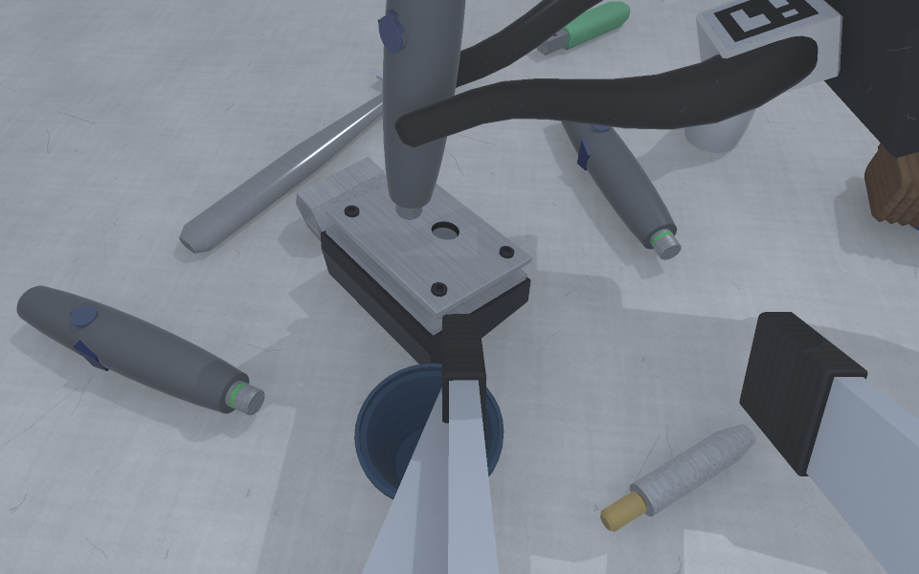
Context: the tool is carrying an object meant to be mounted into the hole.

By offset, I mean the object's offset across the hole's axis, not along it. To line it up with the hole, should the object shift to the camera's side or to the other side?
the other side

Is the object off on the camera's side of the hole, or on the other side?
the camera's side

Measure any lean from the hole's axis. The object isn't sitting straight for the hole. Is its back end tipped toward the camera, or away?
Toward

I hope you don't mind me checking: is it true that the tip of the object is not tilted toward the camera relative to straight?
Yes

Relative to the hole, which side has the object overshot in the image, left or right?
Left

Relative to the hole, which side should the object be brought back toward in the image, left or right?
Right
